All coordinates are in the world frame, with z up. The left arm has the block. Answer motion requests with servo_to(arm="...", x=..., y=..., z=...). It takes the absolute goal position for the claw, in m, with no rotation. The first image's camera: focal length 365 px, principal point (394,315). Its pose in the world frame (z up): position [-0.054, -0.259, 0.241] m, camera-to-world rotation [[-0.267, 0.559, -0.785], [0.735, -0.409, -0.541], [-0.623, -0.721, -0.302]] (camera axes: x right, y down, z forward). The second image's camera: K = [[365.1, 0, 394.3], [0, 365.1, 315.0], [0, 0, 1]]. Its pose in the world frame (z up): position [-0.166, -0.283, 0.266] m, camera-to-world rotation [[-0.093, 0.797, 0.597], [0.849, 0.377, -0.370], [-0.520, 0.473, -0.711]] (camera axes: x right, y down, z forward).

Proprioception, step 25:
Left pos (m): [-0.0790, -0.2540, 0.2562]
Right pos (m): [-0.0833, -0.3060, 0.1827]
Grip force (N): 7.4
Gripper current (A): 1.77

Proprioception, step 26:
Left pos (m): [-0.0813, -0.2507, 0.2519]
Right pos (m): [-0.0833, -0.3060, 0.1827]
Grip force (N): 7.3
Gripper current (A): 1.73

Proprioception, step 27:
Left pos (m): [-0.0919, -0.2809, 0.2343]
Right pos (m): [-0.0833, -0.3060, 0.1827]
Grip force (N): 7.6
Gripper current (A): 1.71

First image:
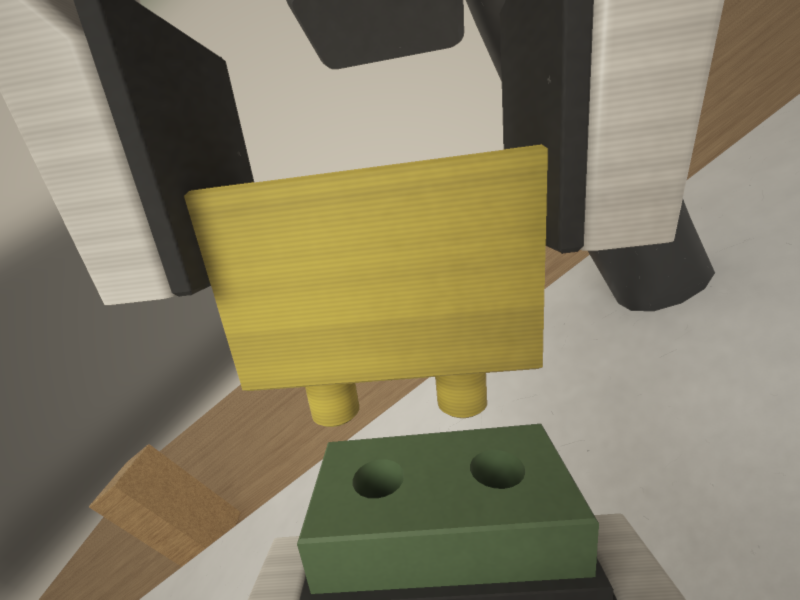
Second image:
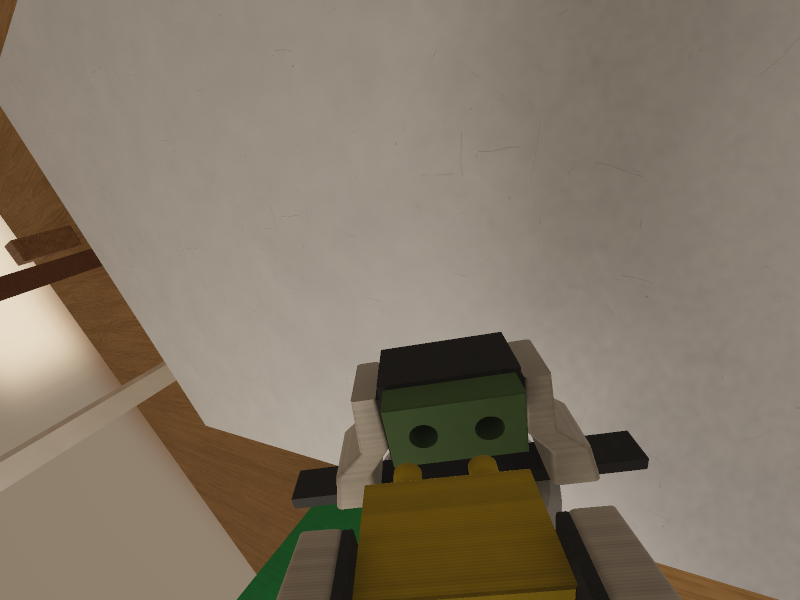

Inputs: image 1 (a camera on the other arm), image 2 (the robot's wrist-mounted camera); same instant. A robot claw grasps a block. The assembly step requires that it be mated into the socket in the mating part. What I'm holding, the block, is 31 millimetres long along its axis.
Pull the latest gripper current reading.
1.71 A
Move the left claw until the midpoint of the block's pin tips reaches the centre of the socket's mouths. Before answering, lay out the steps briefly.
Now at [-0.0919, -0.2809, 0.2343]
Move by [0.0015, -0.0017, -0.0118]
x: -0.0919 + 0.0015 = -0.0904
y: -0.2809 - 0.0017 = -0.2826
z: 0.2343 - 0.0118 = 0.2225
=> servo_to(arm="left", x=-0.0904, y=-0.2826, z=0.2225)
